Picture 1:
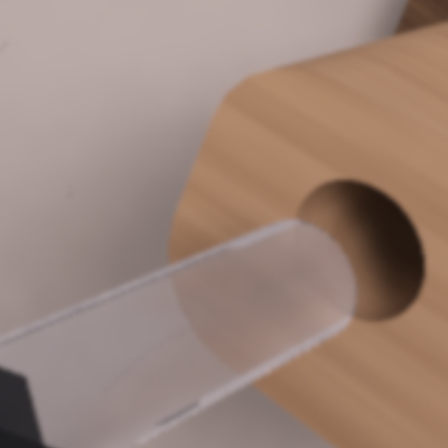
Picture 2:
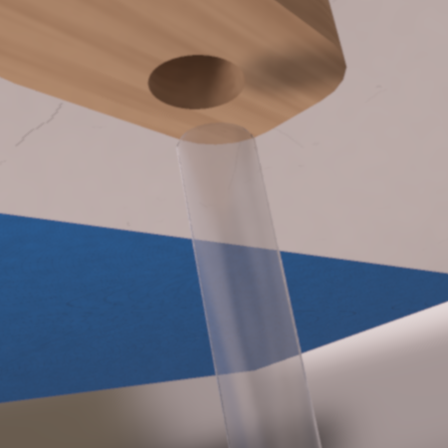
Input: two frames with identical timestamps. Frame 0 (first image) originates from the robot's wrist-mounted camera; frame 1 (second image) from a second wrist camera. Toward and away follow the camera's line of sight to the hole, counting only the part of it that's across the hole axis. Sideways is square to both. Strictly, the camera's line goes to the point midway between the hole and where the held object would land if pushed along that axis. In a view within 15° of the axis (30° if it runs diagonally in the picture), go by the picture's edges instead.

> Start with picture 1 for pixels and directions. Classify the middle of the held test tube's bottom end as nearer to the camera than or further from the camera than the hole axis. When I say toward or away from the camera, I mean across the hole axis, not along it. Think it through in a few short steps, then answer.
Picture 1: tip at [306, 277], hole at [357, 249]
Picture 2: tip at [216, 140], hole at [198, 84]
Let g be the gap along the axis, d the offset away from picture 1's camera, and s the offset downward in picture 1
s ≈ 0.2 mm
In picture 1 it looks 5.7 mm out along the axis: 0.48 g + 0.88 d = 5.7
In picture 2 it looks 8.2 mm out along the axis: 0.83 g - 0.09 d - 0.56 s = 8.2
Solving: g = 10.1 mm, d = 1.0 mm
So: Further
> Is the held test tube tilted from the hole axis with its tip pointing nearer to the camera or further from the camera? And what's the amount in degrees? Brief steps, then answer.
Tip at [306, 277]
30 mm back along its center line: [144, 355]
If it were straight, that would be at [144, 355]
The difference has a component of 0.3 px nearer to the camera
At about 9.42 px/mm, that's 0.3 / 9.42 = 0.0 mm
Its rear end leans asin(0.0 / 30) = 0° that way
So: 0°
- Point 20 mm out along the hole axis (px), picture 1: [265, 294]
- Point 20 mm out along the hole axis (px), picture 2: [221, 202]
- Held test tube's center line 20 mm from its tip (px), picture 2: [240, 266]
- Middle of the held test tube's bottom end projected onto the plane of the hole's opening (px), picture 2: [204, 82]
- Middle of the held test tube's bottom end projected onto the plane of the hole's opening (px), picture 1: [351, 255]
